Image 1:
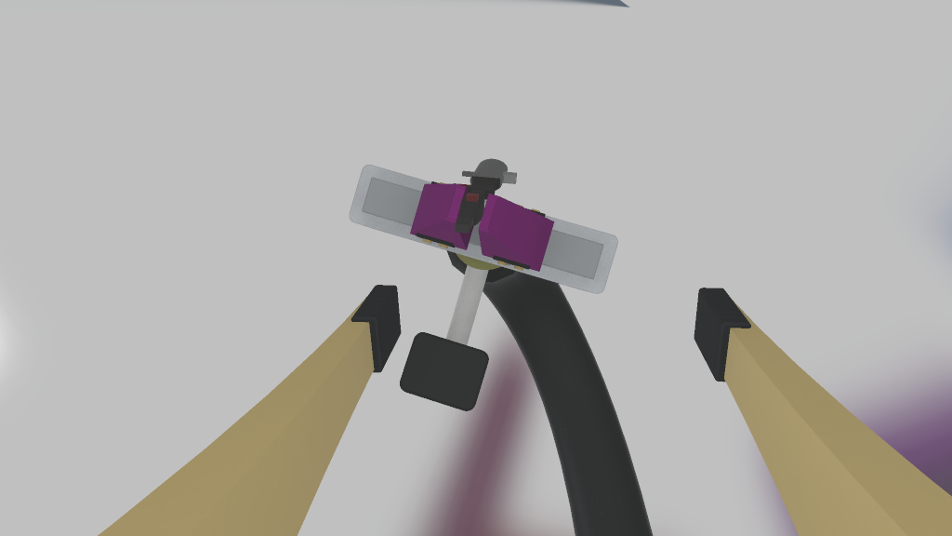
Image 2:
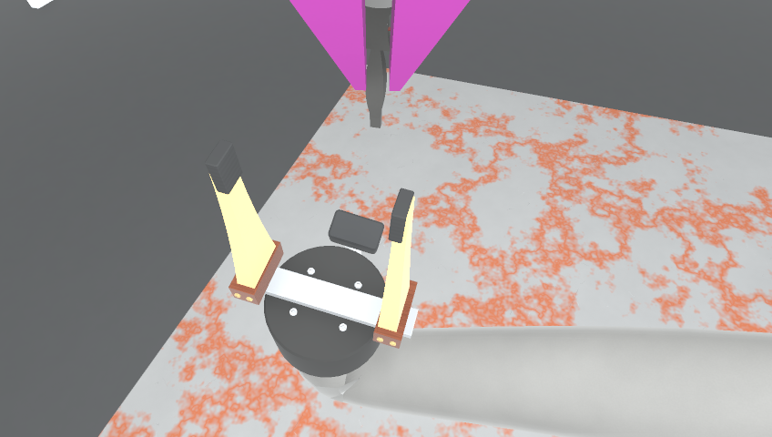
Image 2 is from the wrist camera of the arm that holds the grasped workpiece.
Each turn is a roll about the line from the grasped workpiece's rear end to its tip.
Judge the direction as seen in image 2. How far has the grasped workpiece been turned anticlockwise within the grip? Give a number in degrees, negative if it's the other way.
-11.5
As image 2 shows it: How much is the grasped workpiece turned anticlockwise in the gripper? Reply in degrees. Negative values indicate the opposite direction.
-11.5
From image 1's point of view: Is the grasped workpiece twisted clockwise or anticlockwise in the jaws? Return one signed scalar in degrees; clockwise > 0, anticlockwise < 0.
-11.5
